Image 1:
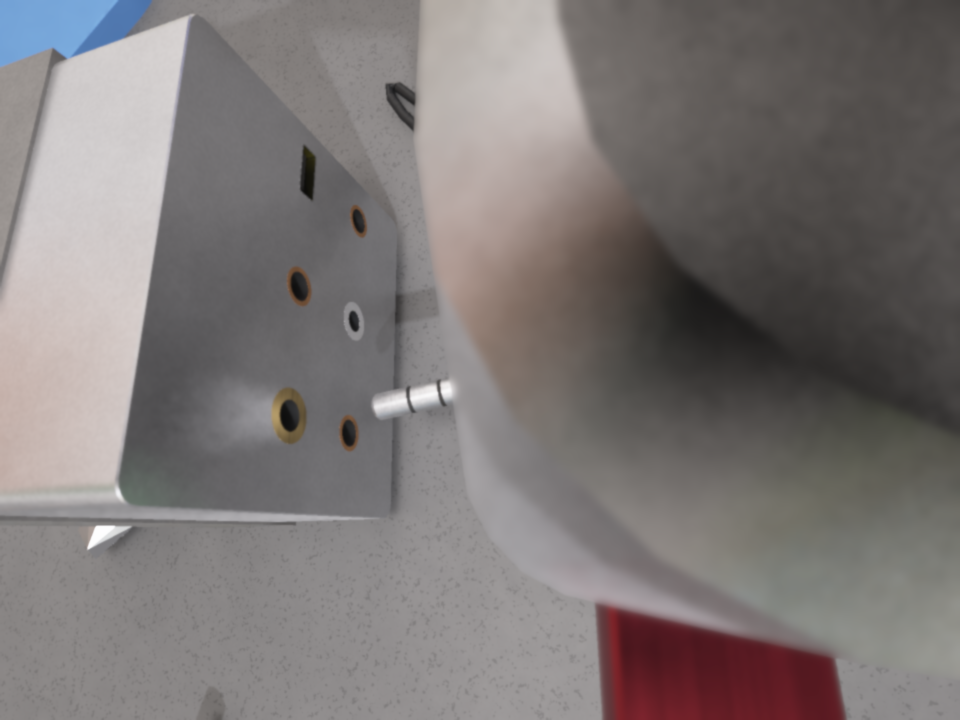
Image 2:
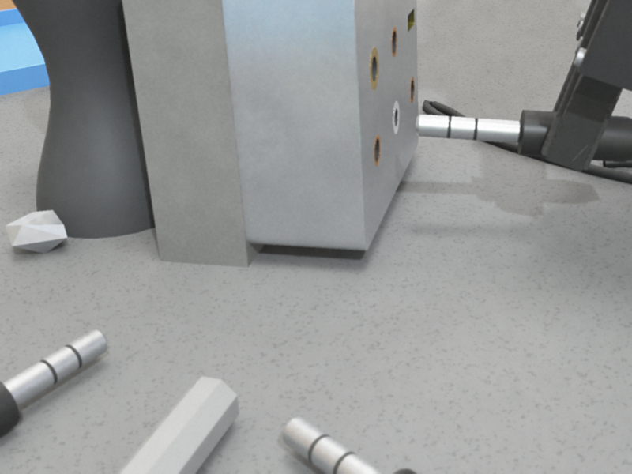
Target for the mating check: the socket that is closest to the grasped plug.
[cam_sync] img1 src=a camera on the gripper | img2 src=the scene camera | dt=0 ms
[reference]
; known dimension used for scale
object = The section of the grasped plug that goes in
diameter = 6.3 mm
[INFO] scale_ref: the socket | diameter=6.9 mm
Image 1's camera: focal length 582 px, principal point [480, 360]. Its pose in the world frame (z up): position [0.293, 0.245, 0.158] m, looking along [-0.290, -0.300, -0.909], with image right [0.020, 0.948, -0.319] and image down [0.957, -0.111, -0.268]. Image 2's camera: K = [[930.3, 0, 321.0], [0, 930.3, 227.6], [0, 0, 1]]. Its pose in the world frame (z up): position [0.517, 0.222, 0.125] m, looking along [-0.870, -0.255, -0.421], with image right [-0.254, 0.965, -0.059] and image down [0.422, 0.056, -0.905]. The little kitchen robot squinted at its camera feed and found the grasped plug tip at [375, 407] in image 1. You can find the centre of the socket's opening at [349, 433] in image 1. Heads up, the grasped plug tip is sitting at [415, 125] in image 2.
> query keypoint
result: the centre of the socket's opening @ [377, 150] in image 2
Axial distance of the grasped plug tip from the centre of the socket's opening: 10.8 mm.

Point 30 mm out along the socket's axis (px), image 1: [460, 423]
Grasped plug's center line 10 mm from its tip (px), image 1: [414, 398]
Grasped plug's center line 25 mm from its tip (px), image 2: [503, 131]
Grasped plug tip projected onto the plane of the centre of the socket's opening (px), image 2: [379, 124]
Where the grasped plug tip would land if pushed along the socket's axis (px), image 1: [335, 411]

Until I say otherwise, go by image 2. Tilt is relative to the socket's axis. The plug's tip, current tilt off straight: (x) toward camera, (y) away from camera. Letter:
x

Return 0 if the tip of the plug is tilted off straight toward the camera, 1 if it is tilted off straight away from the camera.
0

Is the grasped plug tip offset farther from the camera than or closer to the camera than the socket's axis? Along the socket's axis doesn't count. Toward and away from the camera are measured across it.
Farther

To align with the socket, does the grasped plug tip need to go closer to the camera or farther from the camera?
Closer

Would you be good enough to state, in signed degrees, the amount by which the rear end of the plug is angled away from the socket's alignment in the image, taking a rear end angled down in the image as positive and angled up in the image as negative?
+2°

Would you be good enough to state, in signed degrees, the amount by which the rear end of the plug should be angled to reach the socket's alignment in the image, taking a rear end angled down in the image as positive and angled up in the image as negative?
-2°

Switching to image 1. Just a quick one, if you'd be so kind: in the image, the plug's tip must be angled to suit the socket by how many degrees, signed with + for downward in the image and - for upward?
-7°

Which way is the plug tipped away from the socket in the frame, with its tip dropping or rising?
dropping

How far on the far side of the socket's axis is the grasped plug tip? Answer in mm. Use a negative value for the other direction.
-5.5

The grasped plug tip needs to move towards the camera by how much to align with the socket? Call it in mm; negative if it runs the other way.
-5.5
